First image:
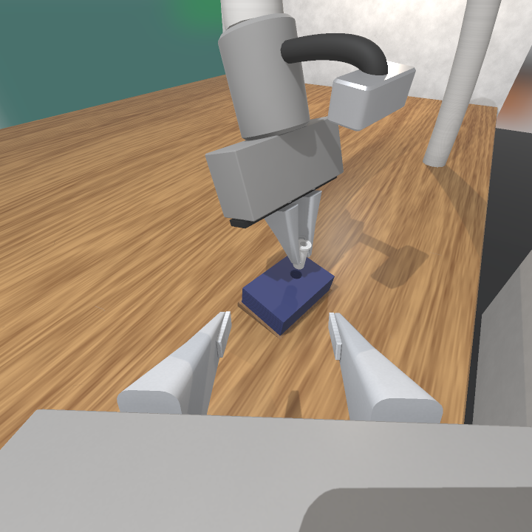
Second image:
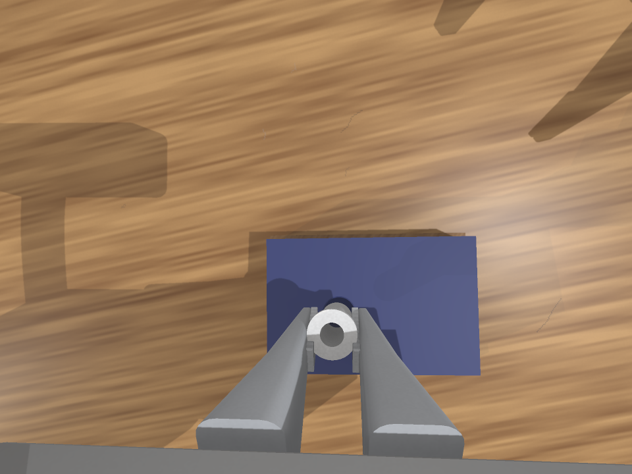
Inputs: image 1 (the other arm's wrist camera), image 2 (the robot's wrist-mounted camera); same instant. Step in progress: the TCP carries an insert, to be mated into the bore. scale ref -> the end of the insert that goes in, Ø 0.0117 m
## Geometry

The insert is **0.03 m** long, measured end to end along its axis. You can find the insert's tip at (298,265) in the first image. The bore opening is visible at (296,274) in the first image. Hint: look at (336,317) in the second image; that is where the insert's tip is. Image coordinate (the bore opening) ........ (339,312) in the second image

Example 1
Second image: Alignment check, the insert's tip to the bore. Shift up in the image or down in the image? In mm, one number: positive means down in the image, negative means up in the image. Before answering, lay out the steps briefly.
Leading end at (336,317), bore at (339,312)
Gap along the axis ≈ 13.5 mm
Pushed straight in, it lands at (337,313)
Its miss has a component of 0.3 px down in the image
Scale that way ≈ 2.42 px/mm
Offset = 0.3 / 2.42 = 0.1 mm
So: -0.1

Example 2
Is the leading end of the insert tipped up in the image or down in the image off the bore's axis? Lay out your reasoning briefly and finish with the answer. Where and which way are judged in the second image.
Leading end at (336,317)
30 mm back along its center line: (331,334)
If it were straight, that would be at (334,331)
The difference has a component of 3.1 px down in the image
At about 3.26 px/mm, that's 3.1 / 3.26 = 1.0 mm
Its rear end leans asin(1.0 / 30) = 2° that way, so its leading end points up in the image
So: up

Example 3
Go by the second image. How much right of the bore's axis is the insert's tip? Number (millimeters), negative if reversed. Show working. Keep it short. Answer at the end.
Leading end at (336,317), bore at (339,312)
Gap along the axis ≈ 13.5 mm
Pushed straight in, it lands at (337,313)
Its miss has a component of 1.8 px left
Scale that way ≈ 2.41 px/mm
Offset = 1.8 / 2.41 = 0.7 mm
So: -0.7

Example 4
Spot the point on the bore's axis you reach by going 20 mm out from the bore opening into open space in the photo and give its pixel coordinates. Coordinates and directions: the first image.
(299,261)

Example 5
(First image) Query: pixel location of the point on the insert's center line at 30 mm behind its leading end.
(303,243)

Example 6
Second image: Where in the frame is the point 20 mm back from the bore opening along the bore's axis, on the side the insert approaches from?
(338,319)

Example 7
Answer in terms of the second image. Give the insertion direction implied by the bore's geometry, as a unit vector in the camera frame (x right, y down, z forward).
[0.07, 0.05, 1.00]

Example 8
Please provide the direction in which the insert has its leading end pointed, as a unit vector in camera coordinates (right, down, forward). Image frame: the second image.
[0.10, 0.02, 0.99]

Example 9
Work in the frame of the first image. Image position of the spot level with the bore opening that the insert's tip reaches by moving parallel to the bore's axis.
(296,273)
